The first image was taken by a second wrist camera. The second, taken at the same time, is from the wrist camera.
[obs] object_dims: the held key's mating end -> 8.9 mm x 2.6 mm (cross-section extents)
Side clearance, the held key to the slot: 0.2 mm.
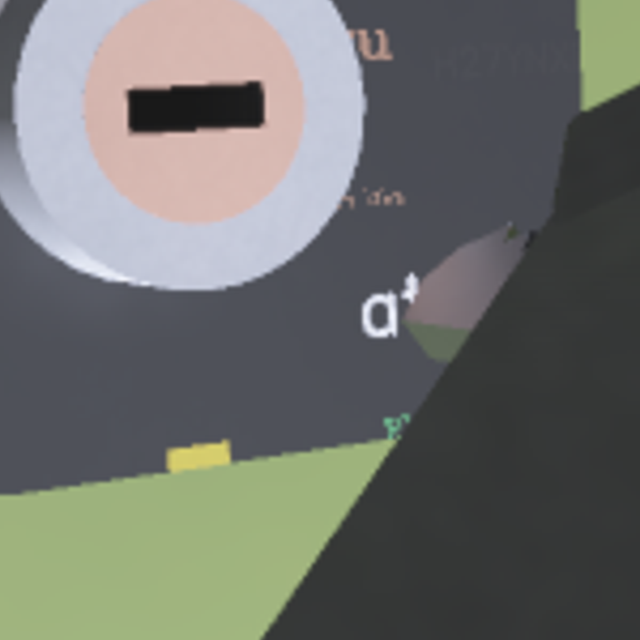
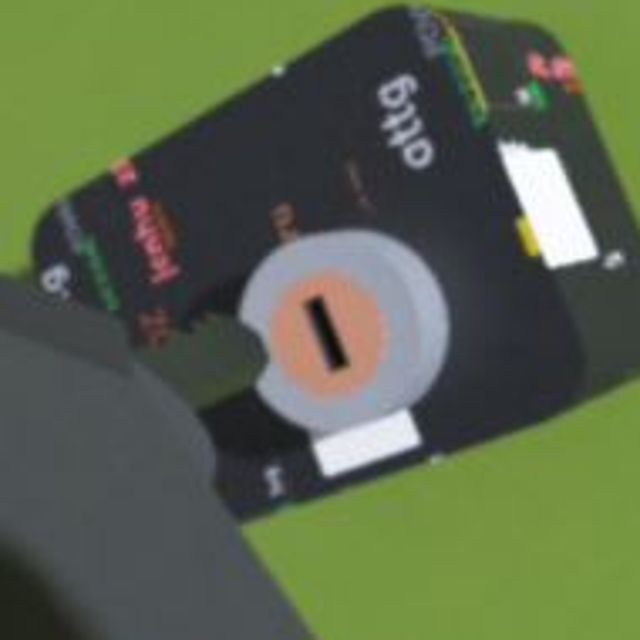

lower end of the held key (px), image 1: [454, 282]
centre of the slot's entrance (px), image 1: [196, 108]
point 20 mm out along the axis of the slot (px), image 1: [333, 110]
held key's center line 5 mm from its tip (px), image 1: [493, 286]
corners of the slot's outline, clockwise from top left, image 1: [125, 88], [262, 81], [265, 126], [129, 135]
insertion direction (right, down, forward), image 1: [-0.59, -0.05, 0.81]
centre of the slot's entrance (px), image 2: [325, 334]
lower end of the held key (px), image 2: [244, 337]
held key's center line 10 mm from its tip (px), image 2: [188, 359]
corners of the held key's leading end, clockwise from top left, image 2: [239, 318], [260, 334], [249, 356], [227, 340]
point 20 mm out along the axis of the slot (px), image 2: [238, 355]
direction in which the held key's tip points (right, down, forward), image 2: [0.63, -0.24, 0.74]
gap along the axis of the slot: 33.1 mm
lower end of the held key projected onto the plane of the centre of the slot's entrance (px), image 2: [392, 302]
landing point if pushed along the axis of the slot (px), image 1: [210, 251]
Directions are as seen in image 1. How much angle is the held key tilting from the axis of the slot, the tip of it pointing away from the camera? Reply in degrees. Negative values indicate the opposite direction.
5
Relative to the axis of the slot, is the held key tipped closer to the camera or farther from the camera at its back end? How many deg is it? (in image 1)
5° closer
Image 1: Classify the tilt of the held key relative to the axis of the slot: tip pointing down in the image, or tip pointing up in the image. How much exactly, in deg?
1° down
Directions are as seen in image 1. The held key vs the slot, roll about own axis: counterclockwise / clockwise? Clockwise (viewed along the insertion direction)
counterclockwise
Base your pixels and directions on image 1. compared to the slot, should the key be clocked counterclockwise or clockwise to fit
clockwise
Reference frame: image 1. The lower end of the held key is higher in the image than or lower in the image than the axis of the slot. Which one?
lower
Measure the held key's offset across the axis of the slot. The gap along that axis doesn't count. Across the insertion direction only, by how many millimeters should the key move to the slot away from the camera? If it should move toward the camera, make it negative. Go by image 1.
-1.6 mm
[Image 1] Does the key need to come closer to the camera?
Yes.
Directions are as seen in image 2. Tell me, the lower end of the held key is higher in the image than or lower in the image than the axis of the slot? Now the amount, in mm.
1.7 mm higher
